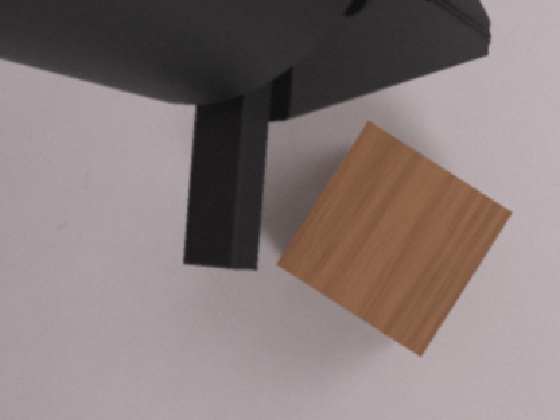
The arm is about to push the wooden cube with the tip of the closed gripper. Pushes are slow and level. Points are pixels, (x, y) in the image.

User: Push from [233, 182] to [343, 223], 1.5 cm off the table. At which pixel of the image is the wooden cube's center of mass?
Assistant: [387, 239]

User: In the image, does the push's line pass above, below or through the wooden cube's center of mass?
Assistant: Through it

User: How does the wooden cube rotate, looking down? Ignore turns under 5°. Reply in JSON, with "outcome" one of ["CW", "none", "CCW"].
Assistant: {"outcome": "none"}
